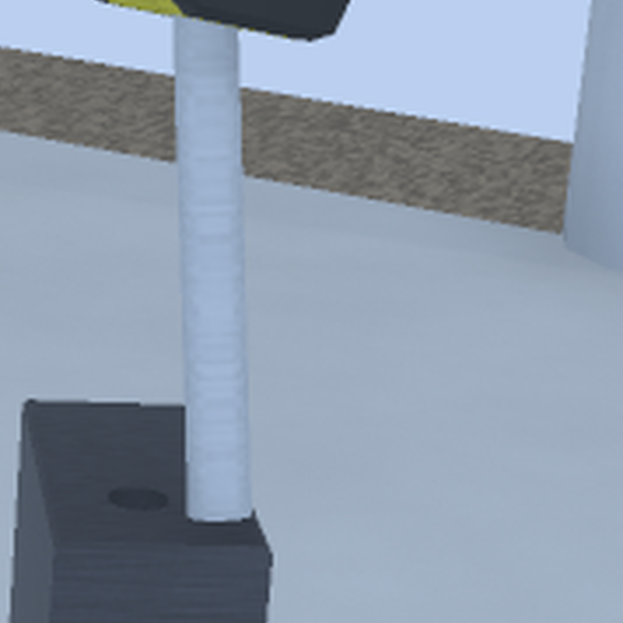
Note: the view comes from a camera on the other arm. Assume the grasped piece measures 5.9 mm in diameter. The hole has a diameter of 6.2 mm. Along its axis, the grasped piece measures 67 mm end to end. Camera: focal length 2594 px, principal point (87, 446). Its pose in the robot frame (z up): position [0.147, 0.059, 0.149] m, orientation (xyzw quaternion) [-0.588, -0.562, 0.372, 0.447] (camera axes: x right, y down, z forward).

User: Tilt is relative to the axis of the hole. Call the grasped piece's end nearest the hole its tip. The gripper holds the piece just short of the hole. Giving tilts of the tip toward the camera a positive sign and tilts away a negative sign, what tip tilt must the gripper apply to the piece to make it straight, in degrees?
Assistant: -11°
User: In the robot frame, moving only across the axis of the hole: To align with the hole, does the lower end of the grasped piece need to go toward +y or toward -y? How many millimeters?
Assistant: -y, 6.9 mm
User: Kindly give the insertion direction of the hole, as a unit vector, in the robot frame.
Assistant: [0.00, 0.00, -1.00]
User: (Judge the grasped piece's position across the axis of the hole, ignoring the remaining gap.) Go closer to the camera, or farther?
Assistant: Farther.
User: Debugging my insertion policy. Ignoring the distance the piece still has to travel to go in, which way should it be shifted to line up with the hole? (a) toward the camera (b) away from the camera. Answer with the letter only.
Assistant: b
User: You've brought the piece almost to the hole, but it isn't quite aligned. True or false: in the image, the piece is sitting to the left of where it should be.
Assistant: False
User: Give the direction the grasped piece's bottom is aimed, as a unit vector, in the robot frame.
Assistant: [0.20, 0.08, -0.98]
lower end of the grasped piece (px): (220, 515)
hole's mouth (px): (138, 498)
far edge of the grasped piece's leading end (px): (220, 510)
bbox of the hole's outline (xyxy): [106, 487, 171, 510]
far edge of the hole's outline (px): (139, 487)
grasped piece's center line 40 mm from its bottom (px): (207, 79)
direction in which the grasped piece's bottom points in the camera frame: [0.04, 0.99, 0.14]
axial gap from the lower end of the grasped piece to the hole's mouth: 0.8 mm
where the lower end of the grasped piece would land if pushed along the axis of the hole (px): (219, 523)
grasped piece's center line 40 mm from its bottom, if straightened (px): (257, 88)
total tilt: 12 degrees
